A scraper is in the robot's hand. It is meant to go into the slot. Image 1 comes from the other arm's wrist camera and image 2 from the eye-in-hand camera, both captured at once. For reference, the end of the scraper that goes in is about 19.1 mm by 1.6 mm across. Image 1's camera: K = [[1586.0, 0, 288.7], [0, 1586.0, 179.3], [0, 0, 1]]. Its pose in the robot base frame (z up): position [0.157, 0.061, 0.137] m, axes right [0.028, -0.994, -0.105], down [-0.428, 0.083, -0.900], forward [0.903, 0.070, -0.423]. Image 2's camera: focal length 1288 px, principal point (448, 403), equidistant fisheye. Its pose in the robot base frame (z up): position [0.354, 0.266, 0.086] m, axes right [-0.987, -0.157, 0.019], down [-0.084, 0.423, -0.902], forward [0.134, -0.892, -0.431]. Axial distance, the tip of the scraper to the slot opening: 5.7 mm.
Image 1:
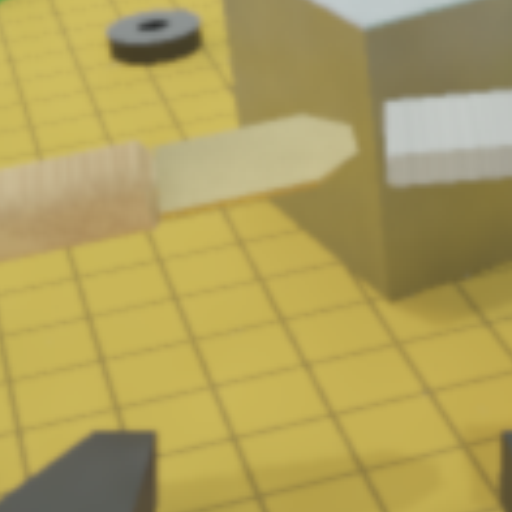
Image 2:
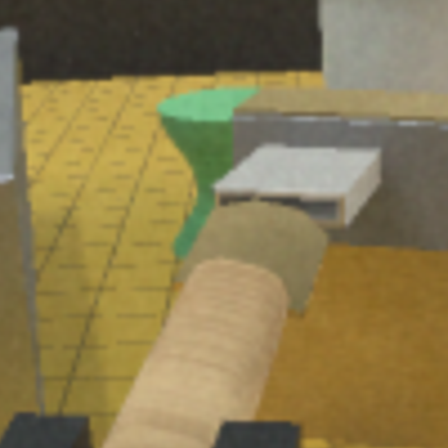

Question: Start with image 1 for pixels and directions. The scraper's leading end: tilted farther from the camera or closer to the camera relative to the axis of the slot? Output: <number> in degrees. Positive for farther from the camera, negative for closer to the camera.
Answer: +4

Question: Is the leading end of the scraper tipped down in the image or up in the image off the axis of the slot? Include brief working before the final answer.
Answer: Leading end at (354, 140)
50 mm back along its center line: (77, 199)
If it were straight, that would be at (75, 163)
The difference has a component of 35.8 px down in the image
At about 5.62 px/mm, that's 35.8 / 5.62 = 6.4 mm
Its rear end leans asin(6.4 / 50) = 7° that way, so its leading end points up in the image
=> Up

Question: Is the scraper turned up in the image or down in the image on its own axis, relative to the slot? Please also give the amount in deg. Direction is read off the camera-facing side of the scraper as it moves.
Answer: 14° down

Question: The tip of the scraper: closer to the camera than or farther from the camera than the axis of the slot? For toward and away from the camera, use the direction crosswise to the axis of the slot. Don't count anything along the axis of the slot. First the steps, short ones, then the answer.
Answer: Image 1: leading end at (354, 140), slot at (386, 142)
Image 2: leading end at (278, 207), slot at (278, 206)
Let g be the gap along the axis, d the offset away from image 1's camera, and s the offset downward in image 1
s ≈ -0.9 mm
In image 1 it looks 5.7 mm out along the axis: 1.0 g - 0.01 d = 5.7
In image 2 it looks 0.0 mm out along the axis: 0.4 g + 0.85 d + 0.35 s = 0.0
Solving: g = 5.7 mm, d = -2.3 mm
=> Closer
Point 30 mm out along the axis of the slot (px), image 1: (219, 156)
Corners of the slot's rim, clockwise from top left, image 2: (219, 194), (338, 200), (338, 220), (220, 213)
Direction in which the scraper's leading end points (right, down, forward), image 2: [0.05, -0.51, 0.86]
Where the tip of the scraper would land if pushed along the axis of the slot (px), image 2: (287, 197)
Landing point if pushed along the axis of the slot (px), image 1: (386, 137)
